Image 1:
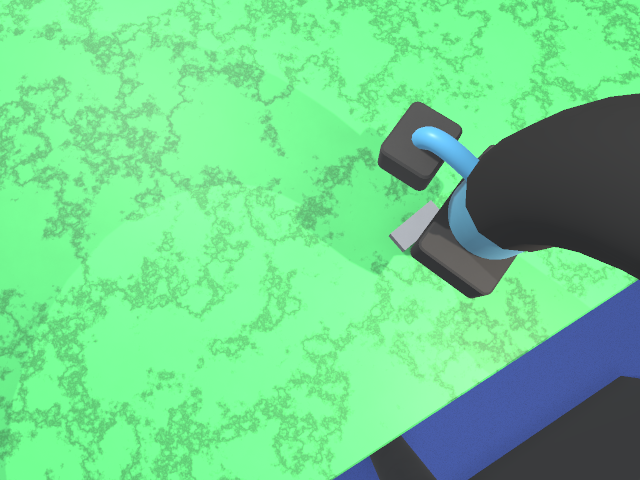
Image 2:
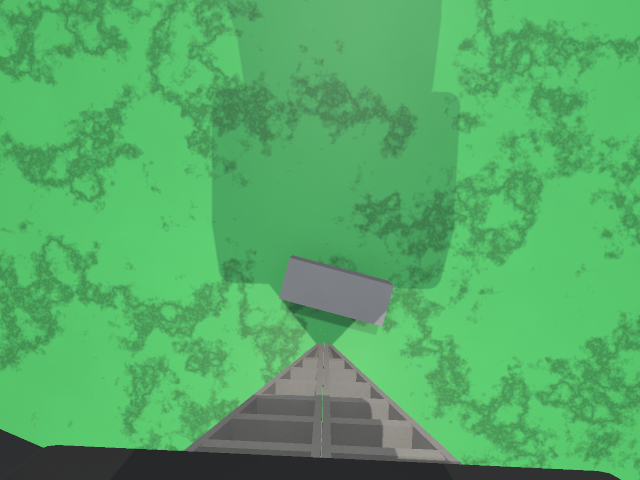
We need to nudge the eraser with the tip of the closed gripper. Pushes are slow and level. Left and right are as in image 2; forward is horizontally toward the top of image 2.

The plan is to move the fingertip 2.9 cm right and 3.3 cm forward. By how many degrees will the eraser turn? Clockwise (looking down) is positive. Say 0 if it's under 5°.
-38

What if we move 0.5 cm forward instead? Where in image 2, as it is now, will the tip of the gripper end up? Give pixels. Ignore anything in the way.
[323, 340]
